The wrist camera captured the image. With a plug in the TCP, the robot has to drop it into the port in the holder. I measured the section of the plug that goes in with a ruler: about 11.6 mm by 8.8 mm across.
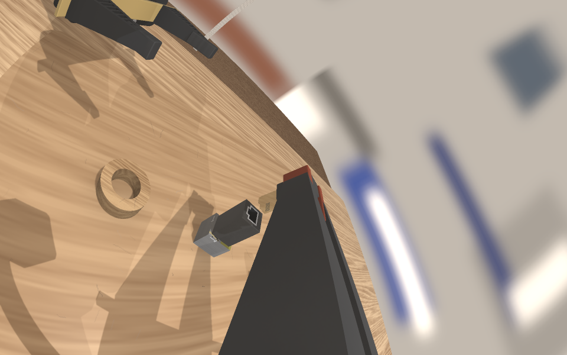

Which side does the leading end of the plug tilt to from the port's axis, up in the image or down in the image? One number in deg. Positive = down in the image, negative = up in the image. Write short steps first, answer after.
Leading end at (262, 205)
30 mm back along its center line: (301, 190)
If it were straight, that would be at (297, 185)
The difference has a component of 5.9 px down in the image
At about 1.53 px/mm, that's 5.9 / 1.53 = 3.9 mm
Its rear end leans asin(3.9 / 30) = 7° that way, so its leading end points up in the image
Answer: -7

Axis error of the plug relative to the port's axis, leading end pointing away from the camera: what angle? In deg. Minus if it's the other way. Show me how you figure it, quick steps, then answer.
If it were straight, the plug would be seen about 60° from end-on
It's seen about 65° from end-on
Its rear end leans 65 - 60 = 5° away from the camera, so its leading end points towards the camera
Answer: -5
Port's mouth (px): (253, 215)
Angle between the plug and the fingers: 90 deg
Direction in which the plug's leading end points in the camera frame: [-0.88, 0.37, 0.29]
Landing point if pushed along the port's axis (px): (249, 212)
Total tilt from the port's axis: 9 deg
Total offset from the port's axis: 4.0 mm
